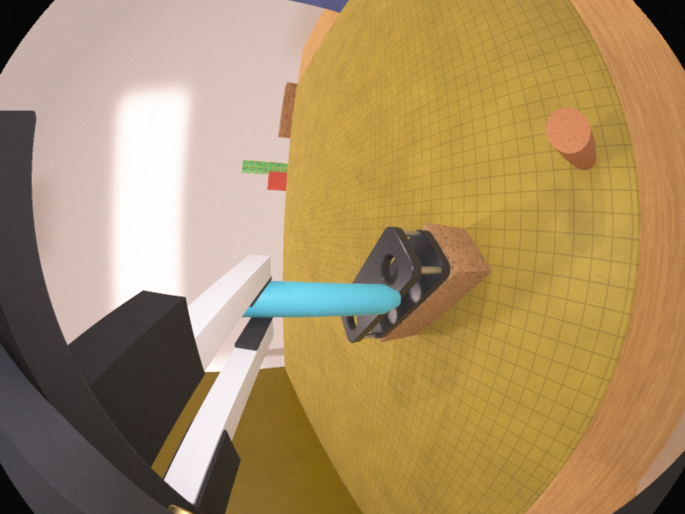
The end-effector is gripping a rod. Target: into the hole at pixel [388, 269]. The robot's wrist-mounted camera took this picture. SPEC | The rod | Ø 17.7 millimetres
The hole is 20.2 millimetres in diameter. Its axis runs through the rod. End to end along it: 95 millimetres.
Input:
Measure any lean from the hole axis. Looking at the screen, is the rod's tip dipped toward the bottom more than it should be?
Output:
Yes
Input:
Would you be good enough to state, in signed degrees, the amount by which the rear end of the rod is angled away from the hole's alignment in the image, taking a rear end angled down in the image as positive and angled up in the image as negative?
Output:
-3°
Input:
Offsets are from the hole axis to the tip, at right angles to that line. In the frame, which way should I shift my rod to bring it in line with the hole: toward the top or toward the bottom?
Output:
top
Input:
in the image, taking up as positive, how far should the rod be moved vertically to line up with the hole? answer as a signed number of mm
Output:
+19.4 mm
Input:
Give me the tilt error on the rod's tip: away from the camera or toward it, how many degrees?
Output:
Away from the camera, 2°
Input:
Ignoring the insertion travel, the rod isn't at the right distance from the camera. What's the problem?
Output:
It's too close to the camera.
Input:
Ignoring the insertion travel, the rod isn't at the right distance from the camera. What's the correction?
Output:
Move it farther from the camera.
